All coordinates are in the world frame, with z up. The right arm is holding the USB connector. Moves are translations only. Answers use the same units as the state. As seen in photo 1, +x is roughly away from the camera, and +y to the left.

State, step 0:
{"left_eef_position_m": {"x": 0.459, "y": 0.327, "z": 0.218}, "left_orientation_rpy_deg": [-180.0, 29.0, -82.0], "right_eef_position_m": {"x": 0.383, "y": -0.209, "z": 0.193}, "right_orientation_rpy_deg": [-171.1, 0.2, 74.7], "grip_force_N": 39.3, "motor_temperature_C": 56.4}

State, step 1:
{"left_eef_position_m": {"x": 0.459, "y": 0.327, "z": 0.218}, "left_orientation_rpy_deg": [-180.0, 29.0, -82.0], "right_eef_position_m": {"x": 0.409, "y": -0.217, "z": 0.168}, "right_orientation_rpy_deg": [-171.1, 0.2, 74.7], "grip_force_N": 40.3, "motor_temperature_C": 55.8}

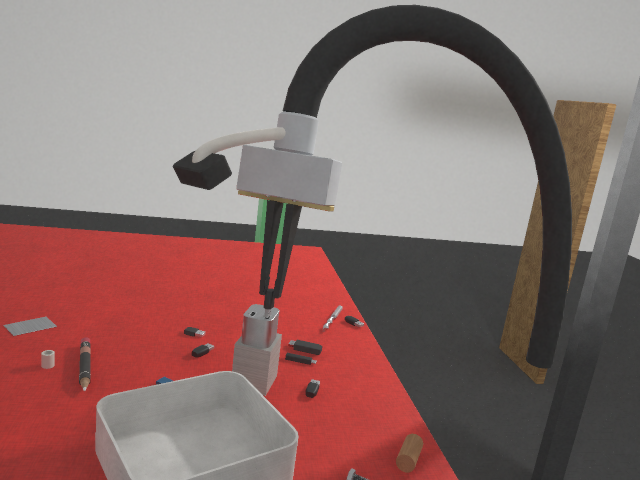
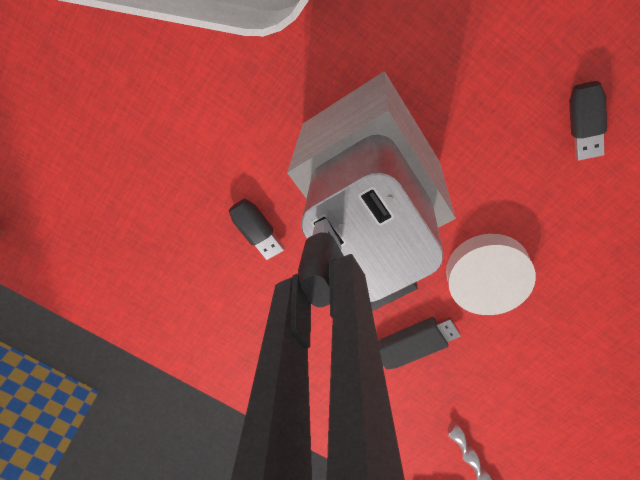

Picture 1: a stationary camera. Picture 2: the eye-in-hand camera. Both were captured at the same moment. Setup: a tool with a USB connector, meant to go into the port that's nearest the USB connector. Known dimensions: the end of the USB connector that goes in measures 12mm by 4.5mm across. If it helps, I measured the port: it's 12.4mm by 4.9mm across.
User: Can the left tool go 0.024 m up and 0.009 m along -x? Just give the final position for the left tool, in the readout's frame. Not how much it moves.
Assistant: {"x": 0.450, "y": 0.327, "z": 0.242}

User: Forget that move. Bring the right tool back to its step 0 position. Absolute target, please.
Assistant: {"x": 0.383, "y": -0.209, "z": 0.193}

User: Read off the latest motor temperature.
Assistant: 55.8 C
